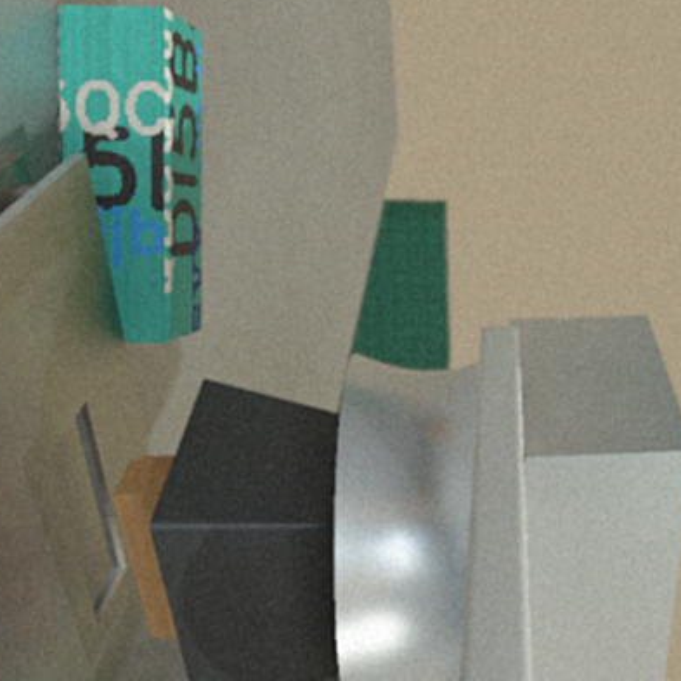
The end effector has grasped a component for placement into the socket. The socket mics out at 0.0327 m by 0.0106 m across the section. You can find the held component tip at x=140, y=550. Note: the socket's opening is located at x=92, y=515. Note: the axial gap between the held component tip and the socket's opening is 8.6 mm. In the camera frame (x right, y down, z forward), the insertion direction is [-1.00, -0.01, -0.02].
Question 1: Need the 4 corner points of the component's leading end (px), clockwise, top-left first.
x=128, y=461, x=163, y=596, x=151, y=634, x=113, y=497

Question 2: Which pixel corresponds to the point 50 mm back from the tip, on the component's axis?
x=475, y=535

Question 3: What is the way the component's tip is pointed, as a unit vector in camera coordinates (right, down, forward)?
[-1.00, 0.03, -0.07]

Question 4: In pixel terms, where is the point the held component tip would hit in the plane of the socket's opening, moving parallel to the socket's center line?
x=81, y=549

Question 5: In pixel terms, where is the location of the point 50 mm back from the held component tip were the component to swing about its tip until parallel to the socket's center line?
x=475, y=553

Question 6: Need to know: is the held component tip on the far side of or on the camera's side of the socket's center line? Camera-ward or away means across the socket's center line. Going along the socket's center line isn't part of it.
Camera's side

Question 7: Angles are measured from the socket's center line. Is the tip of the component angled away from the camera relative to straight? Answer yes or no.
no

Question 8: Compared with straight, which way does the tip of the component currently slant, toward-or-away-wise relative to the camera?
Toward the camera

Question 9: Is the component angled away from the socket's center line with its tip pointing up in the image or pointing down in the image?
Down

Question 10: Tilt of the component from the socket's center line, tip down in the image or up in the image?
Down

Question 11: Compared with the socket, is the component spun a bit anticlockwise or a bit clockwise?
anticlockwise

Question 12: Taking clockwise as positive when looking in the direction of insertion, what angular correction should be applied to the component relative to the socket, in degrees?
2°
